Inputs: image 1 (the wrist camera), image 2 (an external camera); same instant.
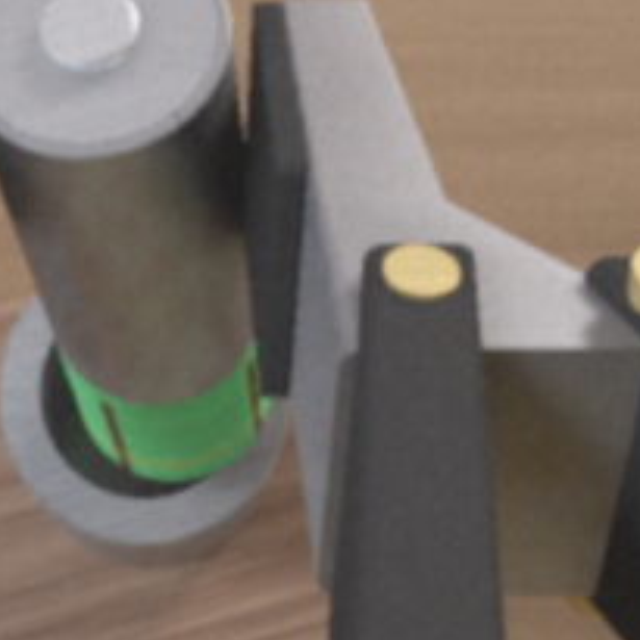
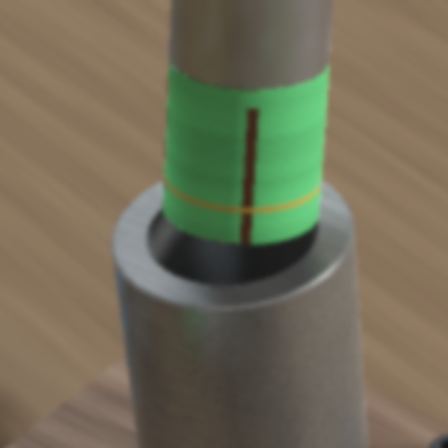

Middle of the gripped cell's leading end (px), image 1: (175, 386)
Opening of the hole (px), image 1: (143, 390)
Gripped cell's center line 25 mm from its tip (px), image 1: (151, 289)
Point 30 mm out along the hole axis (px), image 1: (139, 340)
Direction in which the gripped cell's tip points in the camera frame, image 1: [0.12, 0.58, 0.81]
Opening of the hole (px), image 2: (232, 232)
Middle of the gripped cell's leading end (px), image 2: (240, 212)
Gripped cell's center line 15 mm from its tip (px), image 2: (246, 107)
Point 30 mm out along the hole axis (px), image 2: (213, 45)
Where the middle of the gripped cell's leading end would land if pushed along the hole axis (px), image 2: (243, 245)
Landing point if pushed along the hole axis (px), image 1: (174, 394)
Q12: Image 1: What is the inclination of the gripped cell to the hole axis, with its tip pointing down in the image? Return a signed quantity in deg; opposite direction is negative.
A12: 13
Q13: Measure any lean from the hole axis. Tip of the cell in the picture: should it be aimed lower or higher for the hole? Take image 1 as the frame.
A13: higher
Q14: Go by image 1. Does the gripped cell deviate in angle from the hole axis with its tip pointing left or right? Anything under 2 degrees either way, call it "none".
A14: Right
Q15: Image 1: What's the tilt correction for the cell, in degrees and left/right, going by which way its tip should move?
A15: 5° left
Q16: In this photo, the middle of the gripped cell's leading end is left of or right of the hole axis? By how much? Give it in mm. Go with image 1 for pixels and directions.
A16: 4 mm right
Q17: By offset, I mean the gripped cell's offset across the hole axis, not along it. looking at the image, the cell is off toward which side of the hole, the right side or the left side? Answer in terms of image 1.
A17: the right side
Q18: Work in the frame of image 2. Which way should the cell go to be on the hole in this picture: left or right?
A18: left
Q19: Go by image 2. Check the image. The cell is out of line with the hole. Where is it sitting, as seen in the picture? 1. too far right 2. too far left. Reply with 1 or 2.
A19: 1
